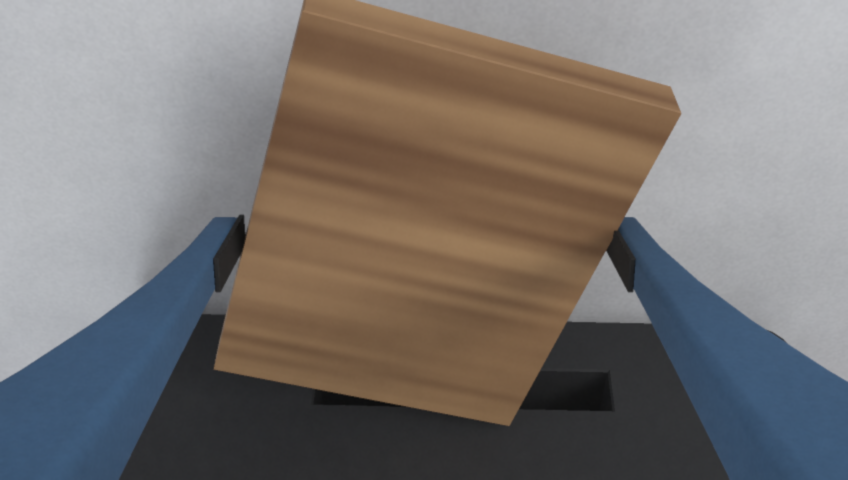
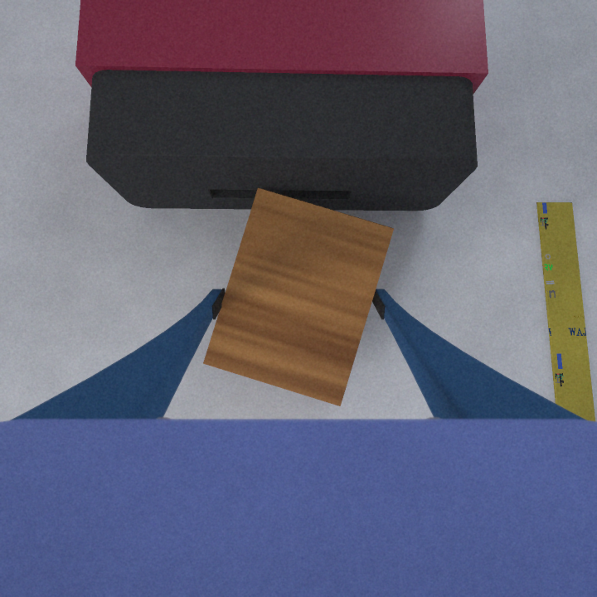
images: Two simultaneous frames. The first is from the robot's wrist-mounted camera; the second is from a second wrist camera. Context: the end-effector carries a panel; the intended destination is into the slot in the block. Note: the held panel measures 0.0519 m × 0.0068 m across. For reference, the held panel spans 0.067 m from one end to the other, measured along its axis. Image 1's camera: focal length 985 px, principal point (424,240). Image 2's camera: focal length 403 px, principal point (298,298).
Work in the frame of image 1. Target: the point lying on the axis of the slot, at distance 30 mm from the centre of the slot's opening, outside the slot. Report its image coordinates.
(467,275)
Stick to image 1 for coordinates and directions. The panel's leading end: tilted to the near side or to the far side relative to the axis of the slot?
Near side
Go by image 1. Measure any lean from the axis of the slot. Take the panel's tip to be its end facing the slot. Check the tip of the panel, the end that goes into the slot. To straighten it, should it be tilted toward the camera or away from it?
Away from it
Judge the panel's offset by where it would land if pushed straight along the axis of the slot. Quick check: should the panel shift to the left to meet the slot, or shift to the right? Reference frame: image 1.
It should shift to the right.
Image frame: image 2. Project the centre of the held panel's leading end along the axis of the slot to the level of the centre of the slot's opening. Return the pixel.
(325,189)
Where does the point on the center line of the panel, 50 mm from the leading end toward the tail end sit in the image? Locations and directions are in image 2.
(285,338)
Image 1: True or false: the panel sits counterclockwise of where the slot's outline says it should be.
True.
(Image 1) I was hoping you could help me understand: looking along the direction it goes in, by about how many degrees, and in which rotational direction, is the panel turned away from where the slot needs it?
2° counterclockwise
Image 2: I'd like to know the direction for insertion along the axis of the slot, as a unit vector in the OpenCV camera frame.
[0.00, -0.99, 0.13]
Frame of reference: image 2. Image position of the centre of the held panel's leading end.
(325,210)
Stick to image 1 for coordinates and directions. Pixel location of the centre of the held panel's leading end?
(366,384)
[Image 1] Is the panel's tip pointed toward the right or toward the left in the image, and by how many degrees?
Toward the left, 17°
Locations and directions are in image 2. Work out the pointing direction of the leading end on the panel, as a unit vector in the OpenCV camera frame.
[0.29, -0.96, 0.03]
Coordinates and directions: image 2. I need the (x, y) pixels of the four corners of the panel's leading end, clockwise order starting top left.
(258,187), (394,228), (390,231), (260,192)
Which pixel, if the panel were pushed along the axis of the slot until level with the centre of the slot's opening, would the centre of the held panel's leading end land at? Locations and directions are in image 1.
(368,411)
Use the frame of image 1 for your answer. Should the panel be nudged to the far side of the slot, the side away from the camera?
Yes
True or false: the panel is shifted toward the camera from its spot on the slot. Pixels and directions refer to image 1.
True
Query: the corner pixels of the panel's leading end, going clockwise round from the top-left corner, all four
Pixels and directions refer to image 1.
(219,340), (505,397), (508,426), (213,370)
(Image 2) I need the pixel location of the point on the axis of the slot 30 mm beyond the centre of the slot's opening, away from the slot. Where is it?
(280,270)
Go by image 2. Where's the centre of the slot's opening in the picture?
(280,195)
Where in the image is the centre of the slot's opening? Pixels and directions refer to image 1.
(462,386)
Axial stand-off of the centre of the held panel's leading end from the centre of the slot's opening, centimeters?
0.80 cm
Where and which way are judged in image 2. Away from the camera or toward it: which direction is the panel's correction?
Away from the camera.
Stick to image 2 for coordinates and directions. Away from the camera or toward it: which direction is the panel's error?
Toward the camera.
